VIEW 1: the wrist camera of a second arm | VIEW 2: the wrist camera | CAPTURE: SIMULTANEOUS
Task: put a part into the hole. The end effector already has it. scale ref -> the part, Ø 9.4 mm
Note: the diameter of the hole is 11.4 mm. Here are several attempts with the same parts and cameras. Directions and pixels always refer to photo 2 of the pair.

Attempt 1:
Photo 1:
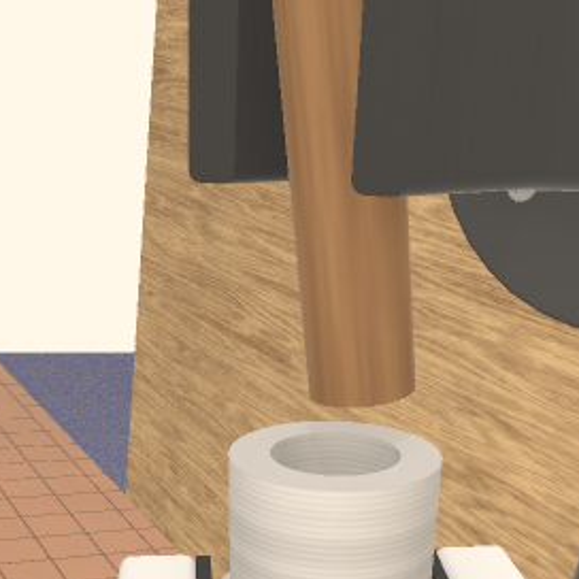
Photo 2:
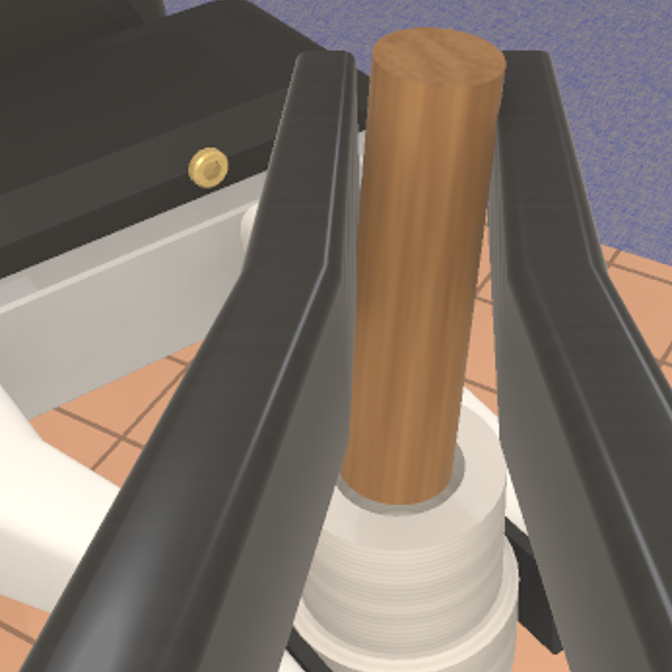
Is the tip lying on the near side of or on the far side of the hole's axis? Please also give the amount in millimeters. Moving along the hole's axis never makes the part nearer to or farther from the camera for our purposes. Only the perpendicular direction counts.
4.3 mm to the near side
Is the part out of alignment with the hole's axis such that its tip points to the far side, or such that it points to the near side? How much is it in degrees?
5° to the near side
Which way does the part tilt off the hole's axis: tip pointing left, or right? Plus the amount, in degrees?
5° left
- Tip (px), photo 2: (395, 464)

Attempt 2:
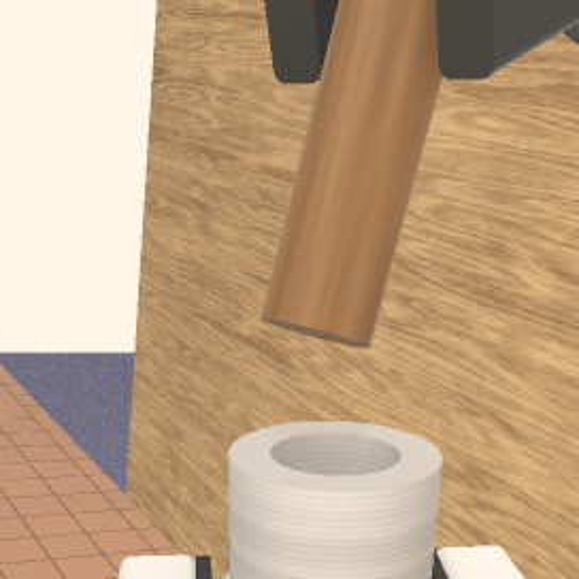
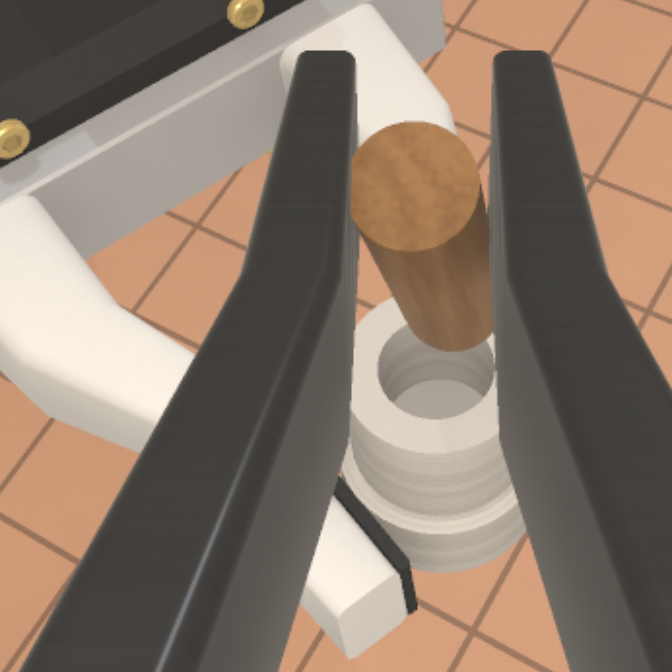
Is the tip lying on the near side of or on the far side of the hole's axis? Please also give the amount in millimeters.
0.7 mm to the far side
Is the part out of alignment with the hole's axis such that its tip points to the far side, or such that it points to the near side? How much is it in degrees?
21° to the far side
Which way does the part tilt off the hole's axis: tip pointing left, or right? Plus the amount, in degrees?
4° right
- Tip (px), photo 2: (453, 301)

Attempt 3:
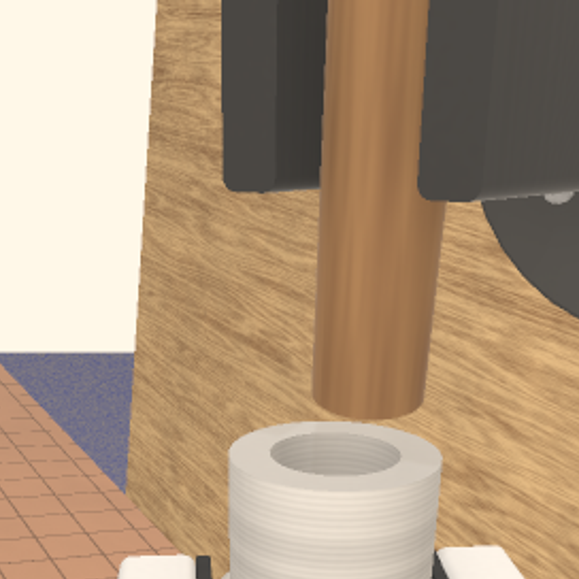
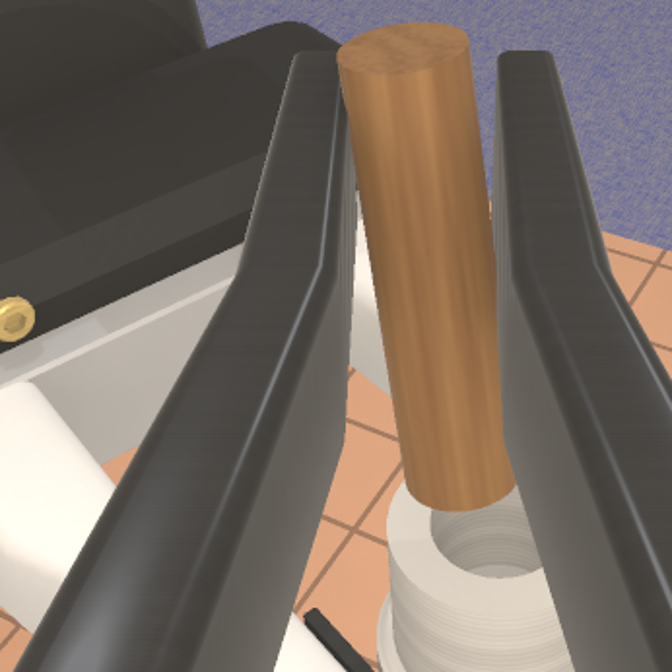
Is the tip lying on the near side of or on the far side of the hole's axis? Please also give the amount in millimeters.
0.0 mm
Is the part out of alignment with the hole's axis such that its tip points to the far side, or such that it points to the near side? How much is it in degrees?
9° to the near side
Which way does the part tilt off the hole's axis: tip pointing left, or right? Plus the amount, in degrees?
6° right
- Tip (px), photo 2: (463, 473)

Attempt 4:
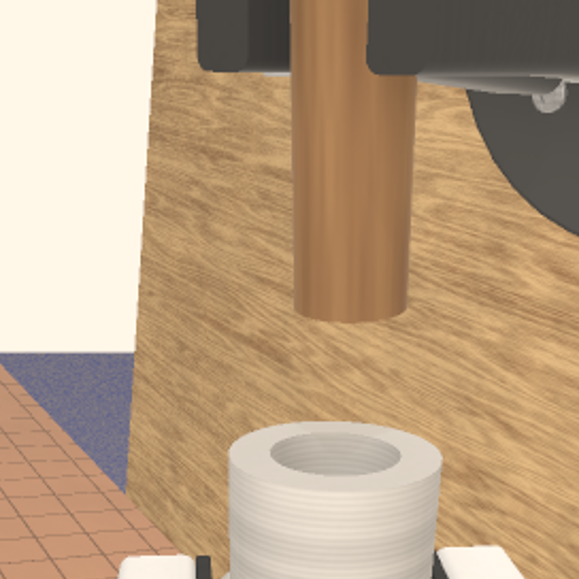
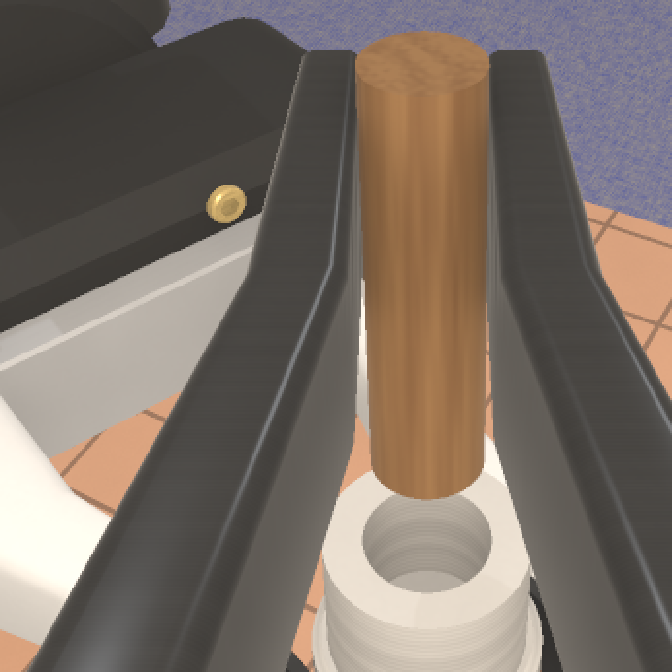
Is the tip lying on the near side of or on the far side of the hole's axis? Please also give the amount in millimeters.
1.6 mm to the near side
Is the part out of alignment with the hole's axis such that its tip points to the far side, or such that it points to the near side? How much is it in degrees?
5° to the near side
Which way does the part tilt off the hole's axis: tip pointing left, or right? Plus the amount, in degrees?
1° right
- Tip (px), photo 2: (427, 458)

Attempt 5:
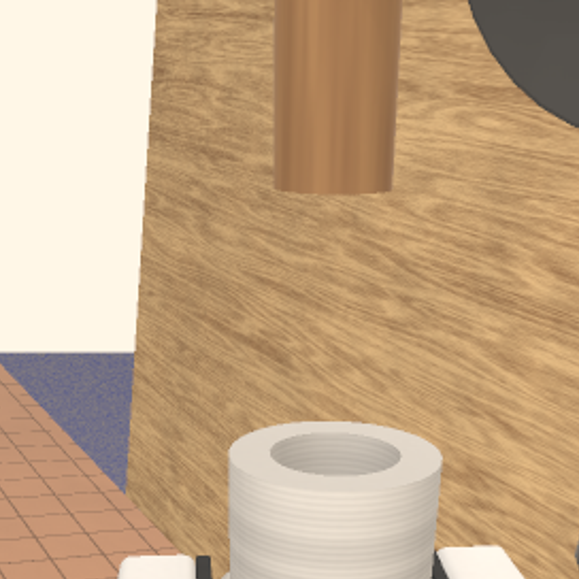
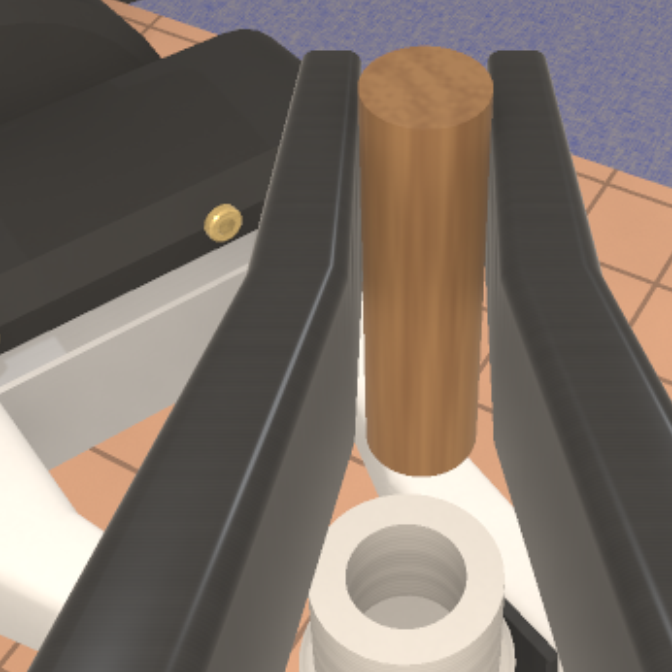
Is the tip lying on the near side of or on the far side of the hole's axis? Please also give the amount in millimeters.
0.4 mm to the near side
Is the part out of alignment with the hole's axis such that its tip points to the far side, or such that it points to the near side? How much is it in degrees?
0°
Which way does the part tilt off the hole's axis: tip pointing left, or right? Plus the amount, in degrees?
1° left
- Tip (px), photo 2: (421, 431)
